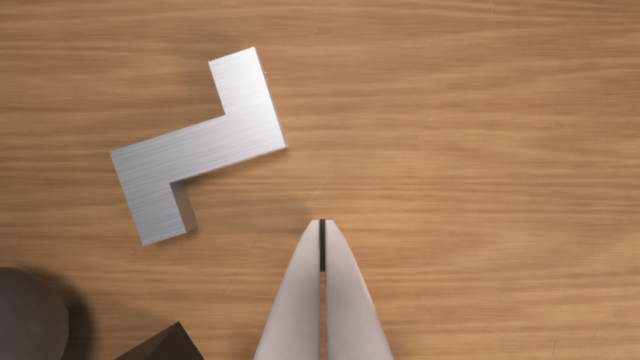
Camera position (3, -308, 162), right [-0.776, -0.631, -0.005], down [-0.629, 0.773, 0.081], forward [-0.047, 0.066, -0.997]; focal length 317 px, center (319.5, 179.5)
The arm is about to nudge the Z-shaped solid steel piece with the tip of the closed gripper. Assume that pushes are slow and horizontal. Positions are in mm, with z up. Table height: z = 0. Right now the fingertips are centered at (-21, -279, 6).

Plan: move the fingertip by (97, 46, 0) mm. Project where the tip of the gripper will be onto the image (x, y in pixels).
(113, 181)

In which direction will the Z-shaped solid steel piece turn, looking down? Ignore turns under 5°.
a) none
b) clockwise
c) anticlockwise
b

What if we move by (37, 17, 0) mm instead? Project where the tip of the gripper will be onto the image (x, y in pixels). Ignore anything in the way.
(242, 211)
